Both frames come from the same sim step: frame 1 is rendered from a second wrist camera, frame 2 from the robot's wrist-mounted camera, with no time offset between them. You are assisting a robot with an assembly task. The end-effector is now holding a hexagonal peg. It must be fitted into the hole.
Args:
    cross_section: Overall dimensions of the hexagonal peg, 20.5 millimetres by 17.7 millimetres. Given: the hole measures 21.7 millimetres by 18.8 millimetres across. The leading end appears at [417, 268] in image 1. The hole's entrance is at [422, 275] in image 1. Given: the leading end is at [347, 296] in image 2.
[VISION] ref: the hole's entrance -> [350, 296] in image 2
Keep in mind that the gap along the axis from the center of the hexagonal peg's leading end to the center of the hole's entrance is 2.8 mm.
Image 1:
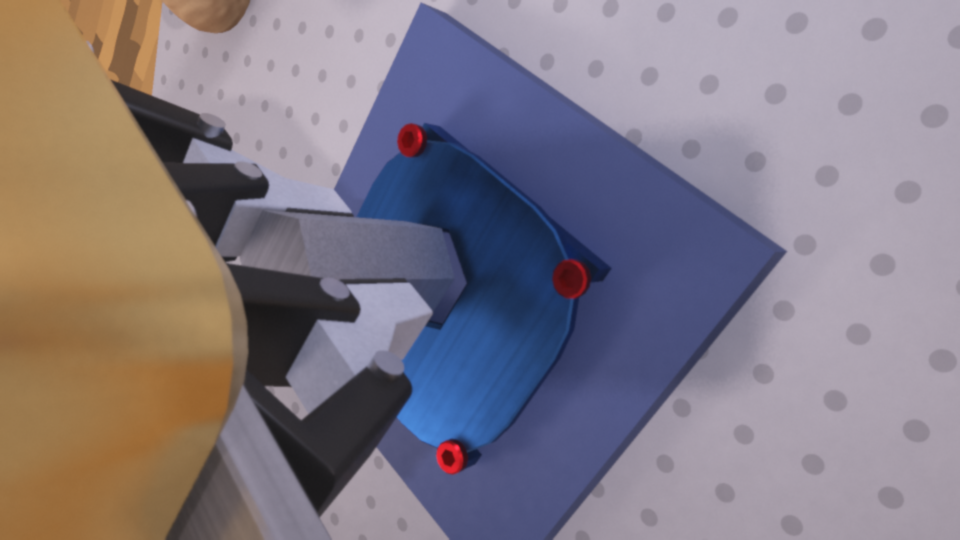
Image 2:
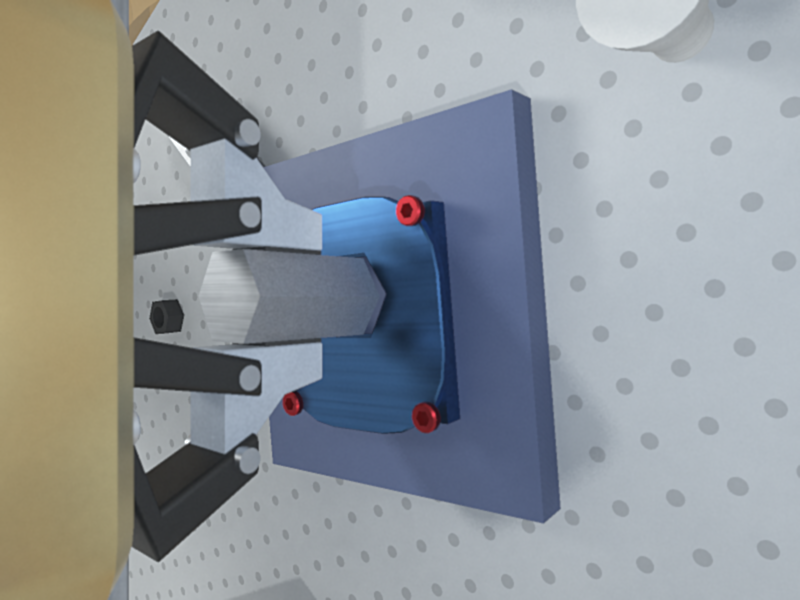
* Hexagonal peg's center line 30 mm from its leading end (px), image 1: [289, 268]
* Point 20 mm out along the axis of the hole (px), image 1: [349, 280]
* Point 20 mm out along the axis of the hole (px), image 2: [285, 302]
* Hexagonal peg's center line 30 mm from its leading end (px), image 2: [240, 296]
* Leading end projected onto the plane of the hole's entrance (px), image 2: [355, 295]
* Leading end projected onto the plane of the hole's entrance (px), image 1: [426, 268]
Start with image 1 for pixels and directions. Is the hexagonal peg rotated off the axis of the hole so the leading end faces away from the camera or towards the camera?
Towards
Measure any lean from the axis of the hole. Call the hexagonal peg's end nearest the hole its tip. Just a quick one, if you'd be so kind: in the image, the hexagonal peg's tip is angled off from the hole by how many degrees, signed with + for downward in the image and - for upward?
+2°
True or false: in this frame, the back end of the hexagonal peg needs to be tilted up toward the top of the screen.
False
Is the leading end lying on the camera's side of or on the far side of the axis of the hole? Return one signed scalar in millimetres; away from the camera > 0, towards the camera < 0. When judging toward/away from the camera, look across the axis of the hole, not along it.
-1.2
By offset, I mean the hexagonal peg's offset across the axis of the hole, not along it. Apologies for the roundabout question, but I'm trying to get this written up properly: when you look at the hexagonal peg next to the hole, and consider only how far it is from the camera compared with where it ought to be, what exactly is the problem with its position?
It's too close to the camera
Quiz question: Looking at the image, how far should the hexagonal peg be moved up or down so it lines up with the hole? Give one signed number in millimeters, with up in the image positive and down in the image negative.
-1.5 mm
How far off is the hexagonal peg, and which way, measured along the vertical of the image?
1.5 mm toward the top
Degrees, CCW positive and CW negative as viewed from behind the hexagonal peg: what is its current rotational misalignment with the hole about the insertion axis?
-3°
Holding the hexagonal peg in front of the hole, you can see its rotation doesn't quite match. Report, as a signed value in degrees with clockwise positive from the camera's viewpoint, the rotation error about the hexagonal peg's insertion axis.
+3 degrees
